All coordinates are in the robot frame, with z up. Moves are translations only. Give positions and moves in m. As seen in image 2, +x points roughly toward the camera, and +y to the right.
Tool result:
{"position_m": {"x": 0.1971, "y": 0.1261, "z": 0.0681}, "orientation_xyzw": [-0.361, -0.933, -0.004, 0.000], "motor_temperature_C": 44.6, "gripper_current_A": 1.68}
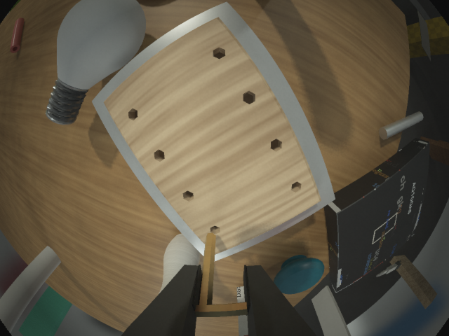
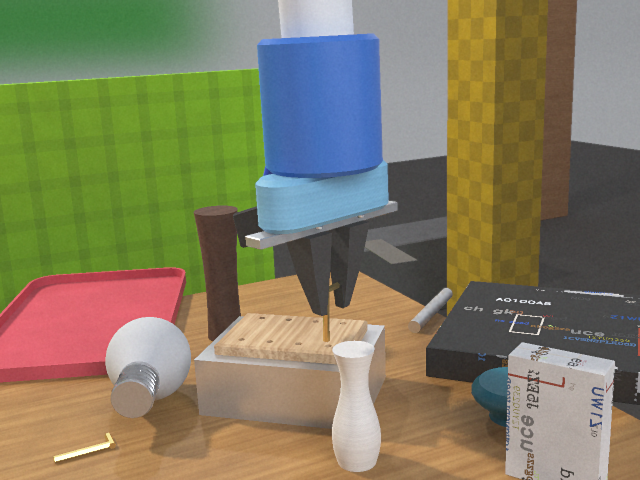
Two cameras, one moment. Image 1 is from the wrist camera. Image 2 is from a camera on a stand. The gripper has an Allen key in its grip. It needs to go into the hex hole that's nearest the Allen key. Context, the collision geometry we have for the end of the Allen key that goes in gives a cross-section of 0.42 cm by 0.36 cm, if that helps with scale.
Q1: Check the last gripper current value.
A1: 1.68 A
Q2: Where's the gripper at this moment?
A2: {"x": 0.1971, "y": 0.1261, "z": 0.0681}
